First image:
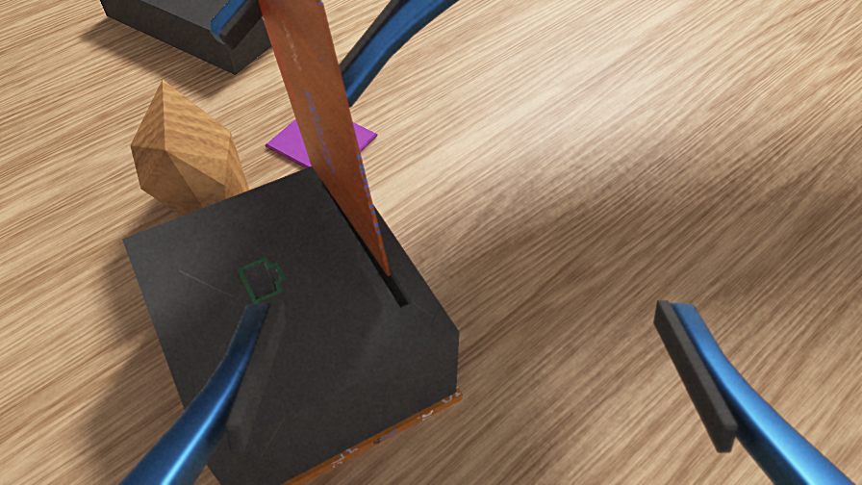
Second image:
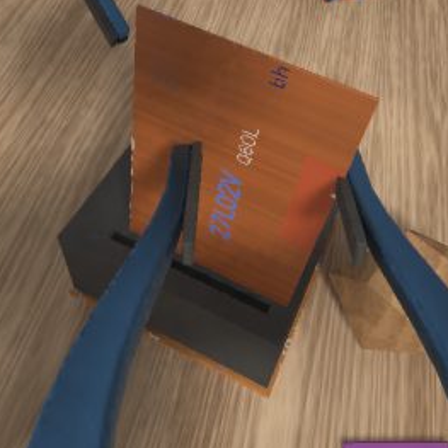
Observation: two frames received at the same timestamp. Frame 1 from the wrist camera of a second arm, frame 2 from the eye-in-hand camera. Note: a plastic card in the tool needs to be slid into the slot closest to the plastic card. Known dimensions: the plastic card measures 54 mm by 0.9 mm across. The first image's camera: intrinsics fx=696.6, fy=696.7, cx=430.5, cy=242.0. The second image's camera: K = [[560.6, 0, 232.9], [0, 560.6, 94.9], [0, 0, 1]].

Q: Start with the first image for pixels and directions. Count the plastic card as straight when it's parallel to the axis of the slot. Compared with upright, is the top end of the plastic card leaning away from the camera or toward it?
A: away

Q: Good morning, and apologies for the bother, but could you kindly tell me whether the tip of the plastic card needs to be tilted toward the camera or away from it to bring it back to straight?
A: Away

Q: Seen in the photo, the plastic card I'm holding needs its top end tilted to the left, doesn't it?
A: No

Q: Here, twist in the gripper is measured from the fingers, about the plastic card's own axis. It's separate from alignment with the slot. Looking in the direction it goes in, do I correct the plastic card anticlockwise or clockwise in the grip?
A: anticlockwise

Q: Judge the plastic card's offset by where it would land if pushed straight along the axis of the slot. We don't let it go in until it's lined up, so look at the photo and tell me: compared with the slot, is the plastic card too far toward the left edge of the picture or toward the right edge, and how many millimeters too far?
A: Toward the left edge, 3.2 mm

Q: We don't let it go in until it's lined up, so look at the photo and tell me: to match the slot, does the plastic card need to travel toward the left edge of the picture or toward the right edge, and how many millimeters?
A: Toward the right edge, 3.2 mm

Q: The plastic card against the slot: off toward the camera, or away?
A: away

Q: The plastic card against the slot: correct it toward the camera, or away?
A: toward the camera
